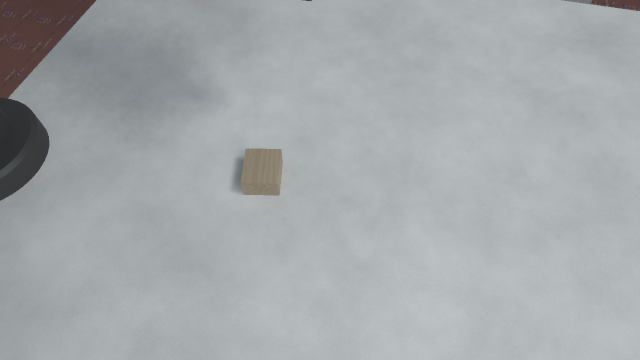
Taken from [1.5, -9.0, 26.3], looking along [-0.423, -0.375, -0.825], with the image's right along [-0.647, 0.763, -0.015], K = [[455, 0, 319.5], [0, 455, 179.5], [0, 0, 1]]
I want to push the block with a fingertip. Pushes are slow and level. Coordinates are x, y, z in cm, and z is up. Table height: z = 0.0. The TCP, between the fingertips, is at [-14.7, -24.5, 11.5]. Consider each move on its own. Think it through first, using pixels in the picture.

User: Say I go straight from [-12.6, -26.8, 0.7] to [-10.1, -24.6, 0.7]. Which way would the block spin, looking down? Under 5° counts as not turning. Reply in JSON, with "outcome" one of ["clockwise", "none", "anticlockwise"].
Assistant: Center of mass: [262, 171]
Path: [264, 127] to [262, 164]
The line of the push goes through the center of mass.
That leaves almost no lever to turn it.
Answer: {"outcome": "none"}

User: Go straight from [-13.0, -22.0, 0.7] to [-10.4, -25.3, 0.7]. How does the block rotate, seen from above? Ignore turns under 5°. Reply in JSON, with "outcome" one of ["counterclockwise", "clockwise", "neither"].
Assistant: Center of mass: [262, 171]
Path: [317, 157] to [258, 156]
Looking along the push, its line passes 1.4 cm right of the center of mass.
Pushing on the right turns it counterclockwise.
Answer: {"outcome": "counterclockwise"}

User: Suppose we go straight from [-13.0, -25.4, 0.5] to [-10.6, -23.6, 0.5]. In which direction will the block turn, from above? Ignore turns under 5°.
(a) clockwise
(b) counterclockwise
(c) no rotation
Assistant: Center of mass: [262, 171]
Path: [282, 135] to [278, 167]
Looking along the push, its line passes 1.1 cm left of the center of mass.
Pushing on the left turns it clockwise.
Answer: a

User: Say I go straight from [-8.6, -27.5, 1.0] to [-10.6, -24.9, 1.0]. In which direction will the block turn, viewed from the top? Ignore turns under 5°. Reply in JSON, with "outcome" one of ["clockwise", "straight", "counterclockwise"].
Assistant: Center of mass: [262, 171]
Path: [217, 153] to [264, 154]
Looking along the push, its line passes 1.4 cm left of the center of mass.
Pushing on the left turns it clockwise.
Answer: {"outcome": "clockwise"}

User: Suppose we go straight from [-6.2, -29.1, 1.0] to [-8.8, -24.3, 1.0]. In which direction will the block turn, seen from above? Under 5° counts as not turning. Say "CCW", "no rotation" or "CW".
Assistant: Center of mass: [262, 171]
Path: [176, 162] to [252, 175]
Looking along the push, its line passes 0.6 cm right of the center of mass.
Pushing on the right turns it counterclockwise.
Answer: CCW

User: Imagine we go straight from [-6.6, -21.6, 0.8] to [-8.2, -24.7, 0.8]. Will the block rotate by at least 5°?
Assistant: Center of mass: [262, 171]
Path: [256, 220] to [242, 179]
Looking along the push, its line passes 1.5 cm left of the center of mass.
Pushing on the left turns it clockwise.
Answer: Yes
